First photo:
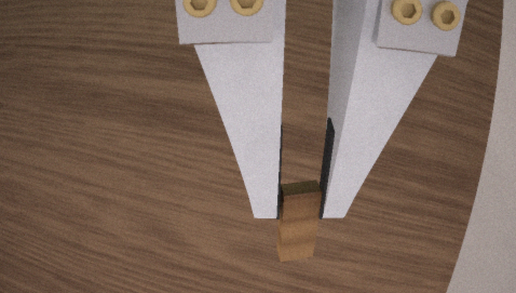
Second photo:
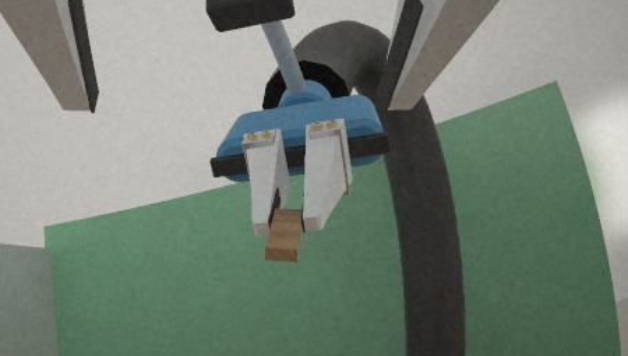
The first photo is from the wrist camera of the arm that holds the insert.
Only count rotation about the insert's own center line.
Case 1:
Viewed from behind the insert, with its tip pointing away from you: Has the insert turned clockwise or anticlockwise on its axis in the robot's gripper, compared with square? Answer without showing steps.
anticlockwise
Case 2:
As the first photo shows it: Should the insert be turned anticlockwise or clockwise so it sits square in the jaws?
clockwise
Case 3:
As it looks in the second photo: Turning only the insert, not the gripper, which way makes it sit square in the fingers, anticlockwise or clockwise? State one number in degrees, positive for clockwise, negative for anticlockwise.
-11
